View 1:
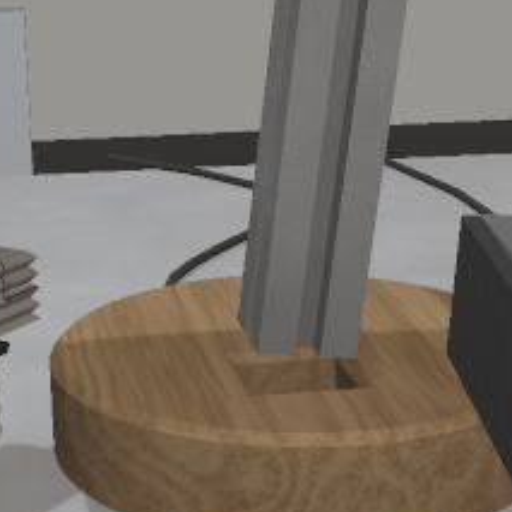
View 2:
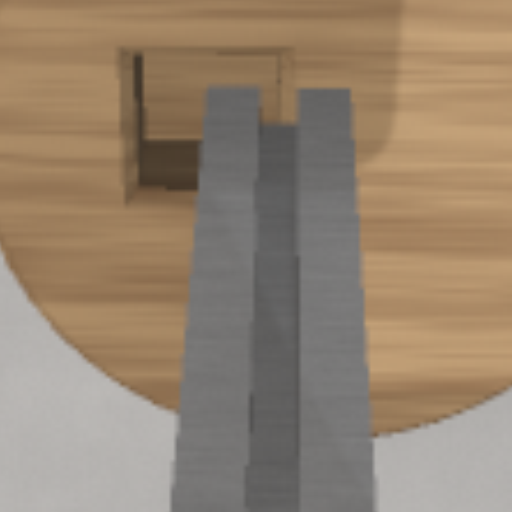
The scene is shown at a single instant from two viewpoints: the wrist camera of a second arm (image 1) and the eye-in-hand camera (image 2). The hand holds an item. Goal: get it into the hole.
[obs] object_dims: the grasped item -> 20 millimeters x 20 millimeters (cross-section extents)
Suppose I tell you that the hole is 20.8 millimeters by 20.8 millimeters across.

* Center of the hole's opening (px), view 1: (297, 369)
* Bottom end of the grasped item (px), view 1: (295, 338)
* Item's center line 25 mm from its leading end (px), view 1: (310, 220)
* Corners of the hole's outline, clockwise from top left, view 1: (235, 355), (335, 348), (364, 383), (257, 391)
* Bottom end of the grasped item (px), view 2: (278, 150)
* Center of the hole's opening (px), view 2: (207, 129)
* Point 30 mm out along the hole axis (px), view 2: (201, 223)
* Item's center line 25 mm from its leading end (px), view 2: (276, 249)
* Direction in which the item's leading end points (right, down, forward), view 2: [0.00, -0.61, 0.79]
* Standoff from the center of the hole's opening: 0.003 m
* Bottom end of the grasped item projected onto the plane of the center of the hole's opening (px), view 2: (277, 142)
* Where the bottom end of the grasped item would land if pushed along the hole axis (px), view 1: (295, 352)

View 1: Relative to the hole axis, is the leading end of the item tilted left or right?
Left

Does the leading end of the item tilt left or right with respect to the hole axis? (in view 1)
Left

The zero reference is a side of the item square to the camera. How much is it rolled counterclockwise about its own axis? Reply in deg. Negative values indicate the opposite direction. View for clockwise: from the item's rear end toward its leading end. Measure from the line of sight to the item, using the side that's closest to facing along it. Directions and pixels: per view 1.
16.0

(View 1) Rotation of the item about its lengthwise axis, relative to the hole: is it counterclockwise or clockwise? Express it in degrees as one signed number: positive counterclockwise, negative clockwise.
0.0

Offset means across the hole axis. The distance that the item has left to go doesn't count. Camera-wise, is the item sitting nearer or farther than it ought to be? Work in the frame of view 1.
farther

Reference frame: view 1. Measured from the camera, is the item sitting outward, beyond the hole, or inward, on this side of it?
Outward
